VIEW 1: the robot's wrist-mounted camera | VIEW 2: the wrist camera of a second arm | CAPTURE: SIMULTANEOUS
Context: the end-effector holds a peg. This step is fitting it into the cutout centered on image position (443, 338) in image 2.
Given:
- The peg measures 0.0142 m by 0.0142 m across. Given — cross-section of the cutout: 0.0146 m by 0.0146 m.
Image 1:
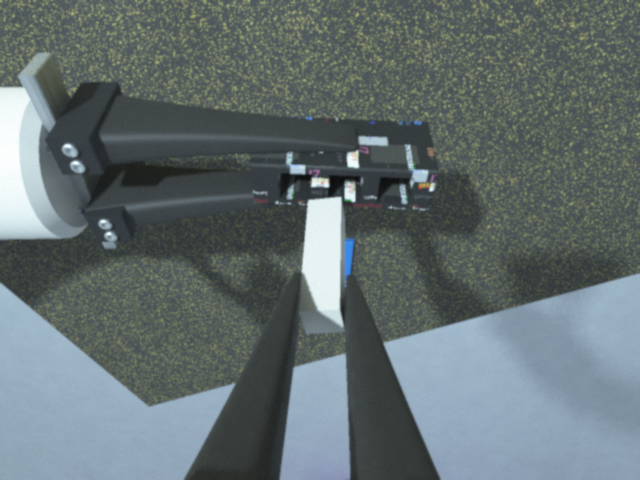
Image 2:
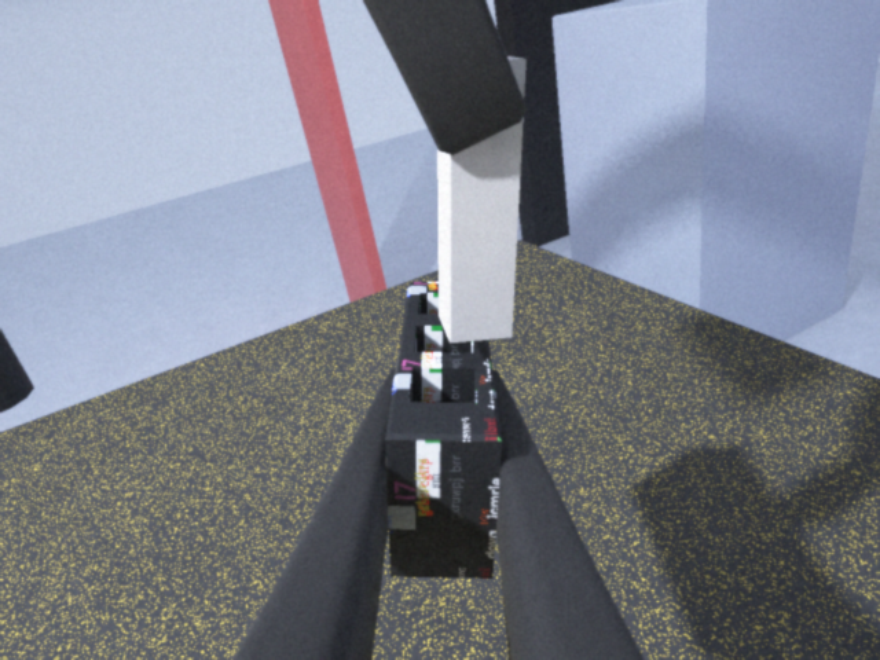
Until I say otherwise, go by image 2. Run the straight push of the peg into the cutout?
No. Twist the peg 10.7 degrees clockwise, as seen from its rear end. Move the peg 7 mm to the left and 7 mm further from the camera. Then push it straight in.
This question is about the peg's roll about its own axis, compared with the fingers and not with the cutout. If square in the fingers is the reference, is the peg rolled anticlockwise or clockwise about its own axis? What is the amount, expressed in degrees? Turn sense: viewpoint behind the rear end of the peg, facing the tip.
10.7 degrees anticlockwise
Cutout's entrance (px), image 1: (344, 188)
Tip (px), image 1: (327, 210)
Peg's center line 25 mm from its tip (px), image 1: (325, 252)
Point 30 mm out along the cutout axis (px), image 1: (344, 238)
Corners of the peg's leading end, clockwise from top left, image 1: (308, 200), (341, 197), (345, 220), (314, 223)
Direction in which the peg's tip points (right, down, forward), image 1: [0.05, -0.73, 0.69]
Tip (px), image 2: (474, 326)
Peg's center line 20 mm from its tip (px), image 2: (475, 245)
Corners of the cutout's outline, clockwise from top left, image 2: (416, 325), (471, 326), (474, 353), (413, 352)
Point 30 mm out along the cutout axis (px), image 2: (445, 222)
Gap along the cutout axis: 7 mm
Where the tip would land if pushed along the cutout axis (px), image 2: (473, 353)
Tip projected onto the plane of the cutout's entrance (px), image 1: (327, 199)
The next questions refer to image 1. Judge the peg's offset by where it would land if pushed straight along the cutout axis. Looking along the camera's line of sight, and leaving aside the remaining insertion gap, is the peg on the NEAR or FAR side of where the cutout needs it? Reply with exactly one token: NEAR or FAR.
FAR
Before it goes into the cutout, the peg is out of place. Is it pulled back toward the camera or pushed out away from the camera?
Pushed out
